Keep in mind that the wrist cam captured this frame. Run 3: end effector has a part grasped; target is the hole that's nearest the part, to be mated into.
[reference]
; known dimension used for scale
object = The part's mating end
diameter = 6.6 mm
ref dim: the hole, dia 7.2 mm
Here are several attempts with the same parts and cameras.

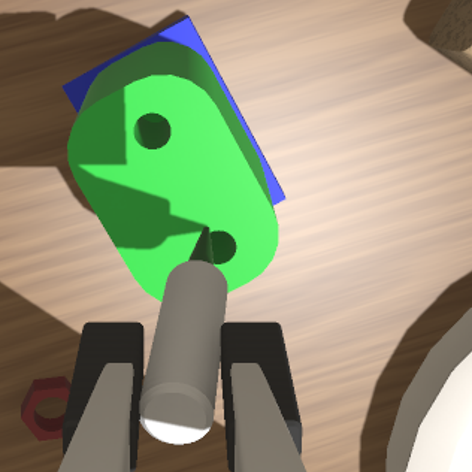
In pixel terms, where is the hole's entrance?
(218, 247)
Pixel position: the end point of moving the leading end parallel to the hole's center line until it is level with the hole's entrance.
(206, 228)

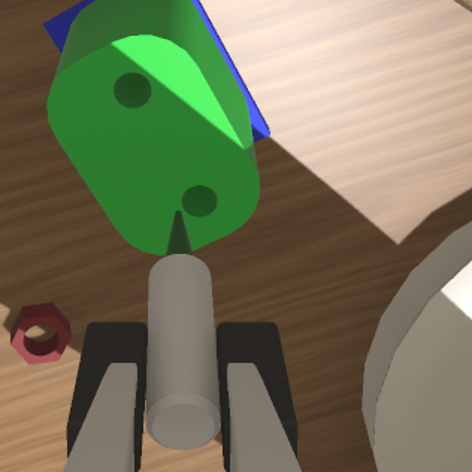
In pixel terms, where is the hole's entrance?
(199, 201)
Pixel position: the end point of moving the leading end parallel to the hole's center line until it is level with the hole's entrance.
(178, 201)

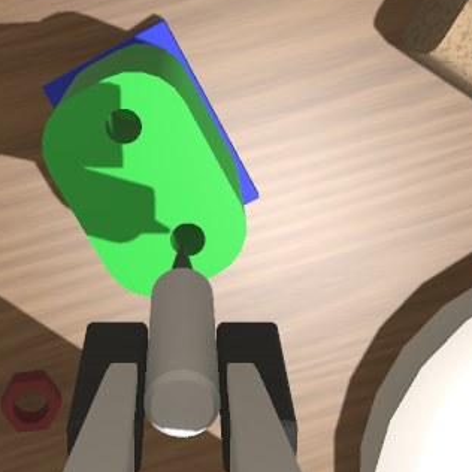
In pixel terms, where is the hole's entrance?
(187, 239)
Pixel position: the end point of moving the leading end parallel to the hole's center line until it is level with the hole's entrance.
(182, 235)
